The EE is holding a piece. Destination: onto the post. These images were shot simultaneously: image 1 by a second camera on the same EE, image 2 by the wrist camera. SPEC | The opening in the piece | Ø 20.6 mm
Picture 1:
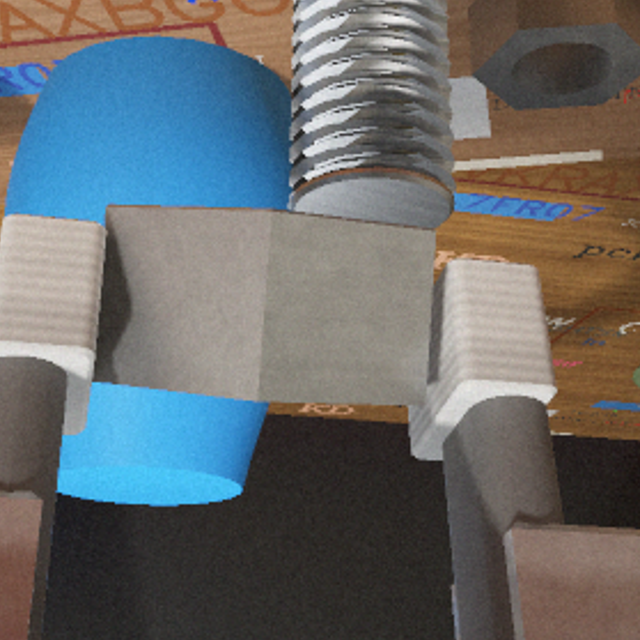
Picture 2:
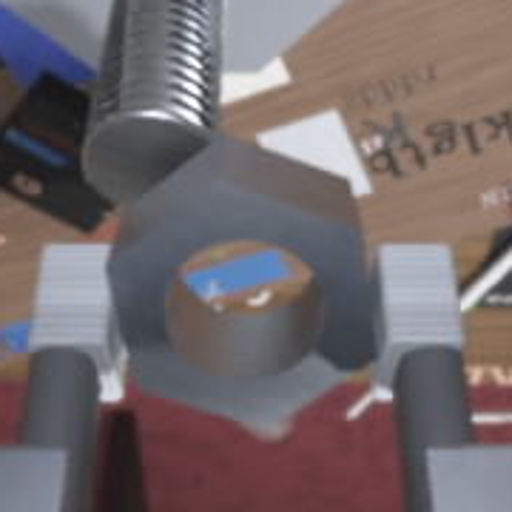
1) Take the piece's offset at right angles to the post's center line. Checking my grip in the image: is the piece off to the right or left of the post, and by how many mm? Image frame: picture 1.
Left, 11 mm
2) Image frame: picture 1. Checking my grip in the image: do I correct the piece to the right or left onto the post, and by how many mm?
Right, 11 mm
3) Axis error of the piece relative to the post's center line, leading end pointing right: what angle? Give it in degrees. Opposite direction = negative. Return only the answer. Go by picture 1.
4
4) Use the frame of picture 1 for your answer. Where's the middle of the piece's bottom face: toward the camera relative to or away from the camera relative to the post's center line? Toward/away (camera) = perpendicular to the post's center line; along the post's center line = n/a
Toward
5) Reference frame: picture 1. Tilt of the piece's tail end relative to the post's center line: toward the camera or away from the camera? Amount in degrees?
19° away
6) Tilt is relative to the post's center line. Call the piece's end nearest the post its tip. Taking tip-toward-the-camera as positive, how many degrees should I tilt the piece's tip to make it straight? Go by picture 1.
-19 degrees
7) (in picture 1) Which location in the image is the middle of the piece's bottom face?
(270, 222)
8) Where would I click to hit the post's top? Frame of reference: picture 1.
(372, 212)
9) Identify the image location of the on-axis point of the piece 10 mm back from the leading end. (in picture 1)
(263, 318)
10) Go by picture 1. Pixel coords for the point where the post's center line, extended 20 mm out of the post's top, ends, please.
(374, 378)
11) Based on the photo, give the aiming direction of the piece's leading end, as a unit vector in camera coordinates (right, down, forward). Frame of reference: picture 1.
[0.07, -0.99, 0.08]
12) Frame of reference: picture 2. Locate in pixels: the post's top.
(149, 166)
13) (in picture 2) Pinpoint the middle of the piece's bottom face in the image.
(246, 252)
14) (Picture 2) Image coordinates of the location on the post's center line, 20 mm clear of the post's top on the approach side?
(136, 271)
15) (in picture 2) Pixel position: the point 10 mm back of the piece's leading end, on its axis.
(245, 286)
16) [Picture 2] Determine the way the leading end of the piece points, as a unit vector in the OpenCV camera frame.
[0.00, -0.43, 0.90]
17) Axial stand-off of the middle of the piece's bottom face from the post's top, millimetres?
7 mm
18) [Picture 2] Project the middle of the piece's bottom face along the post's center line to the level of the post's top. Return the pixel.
(246, 218)
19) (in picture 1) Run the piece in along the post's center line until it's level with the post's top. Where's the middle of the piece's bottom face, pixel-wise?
(272, 162)
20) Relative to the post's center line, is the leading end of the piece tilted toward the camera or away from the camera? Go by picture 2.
Away
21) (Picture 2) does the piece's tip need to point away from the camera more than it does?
no
